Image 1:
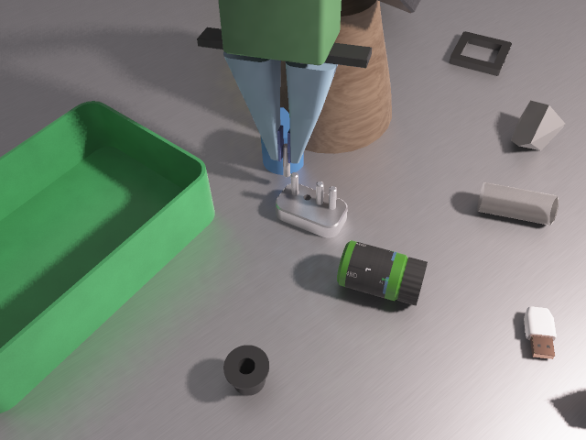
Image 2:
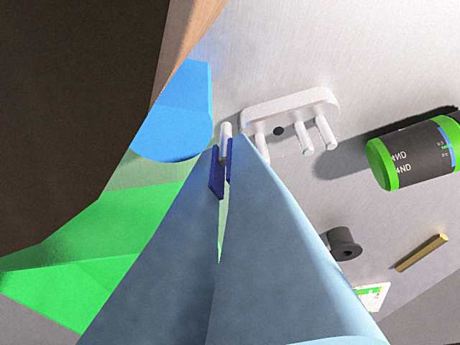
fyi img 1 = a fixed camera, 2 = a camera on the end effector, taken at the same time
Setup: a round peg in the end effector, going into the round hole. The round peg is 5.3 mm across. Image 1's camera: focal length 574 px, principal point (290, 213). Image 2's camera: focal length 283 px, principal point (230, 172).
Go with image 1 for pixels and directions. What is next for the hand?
Swing the round peg's rear end 7° towards the camera, pivoting on its tip. Move the round peg 14 mm right and 22 mm towards the camera. Then guide it straight in.
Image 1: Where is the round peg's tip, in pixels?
(286, 175)
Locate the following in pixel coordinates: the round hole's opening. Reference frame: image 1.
(307, 197)
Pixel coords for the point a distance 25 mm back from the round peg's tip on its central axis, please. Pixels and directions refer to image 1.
(286, 148)
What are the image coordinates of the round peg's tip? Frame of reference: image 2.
(226, 125)
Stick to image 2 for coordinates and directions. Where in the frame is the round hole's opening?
(278, 131)
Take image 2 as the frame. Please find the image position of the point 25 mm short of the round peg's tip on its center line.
(224, 157)
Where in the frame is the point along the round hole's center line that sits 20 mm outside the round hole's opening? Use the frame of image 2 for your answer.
(286, 158)
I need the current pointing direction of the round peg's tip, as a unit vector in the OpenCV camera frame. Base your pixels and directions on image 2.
[0.02, -0.65, 0.76]
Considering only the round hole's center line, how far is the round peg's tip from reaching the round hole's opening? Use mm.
0 mm
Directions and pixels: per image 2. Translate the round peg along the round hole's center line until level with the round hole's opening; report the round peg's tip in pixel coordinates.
(226, 125)
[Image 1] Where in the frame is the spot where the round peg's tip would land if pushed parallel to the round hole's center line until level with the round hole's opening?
(286, 175)
